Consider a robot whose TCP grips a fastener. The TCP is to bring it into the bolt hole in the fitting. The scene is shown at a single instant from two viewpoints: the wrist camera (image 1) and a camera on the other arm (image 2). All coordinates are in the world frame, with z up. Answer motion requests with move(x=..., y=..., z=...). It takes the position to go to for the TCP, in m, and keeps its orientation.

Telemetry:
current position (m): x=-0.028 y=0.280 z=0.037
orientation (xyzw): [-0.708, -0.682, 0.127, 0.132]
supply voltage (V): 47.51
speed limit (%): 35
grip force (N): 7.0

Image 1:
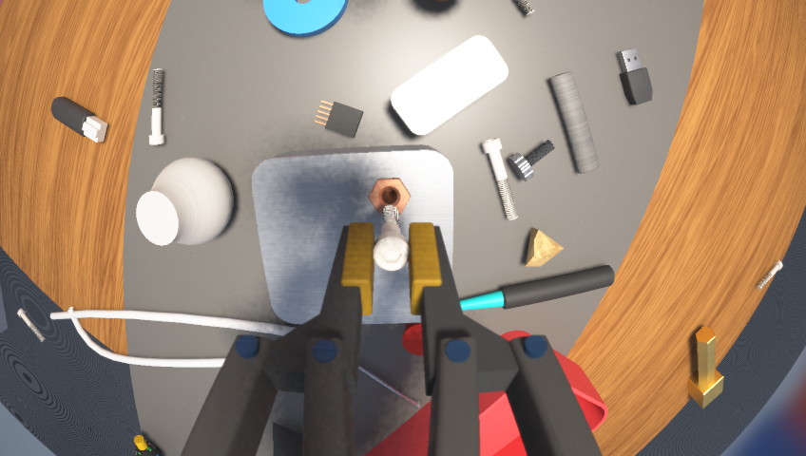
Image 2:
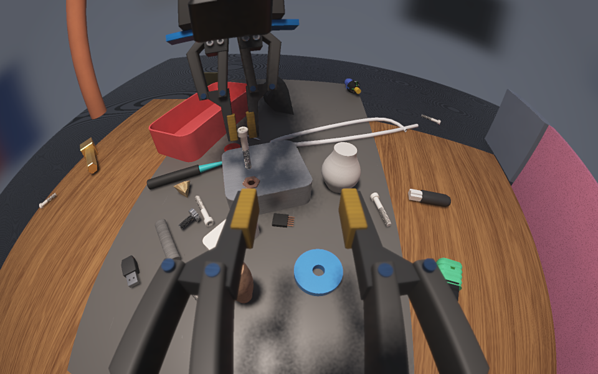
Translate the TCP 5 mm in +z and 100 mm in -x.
move(x=-0.128, y=0.280, z=0.042)
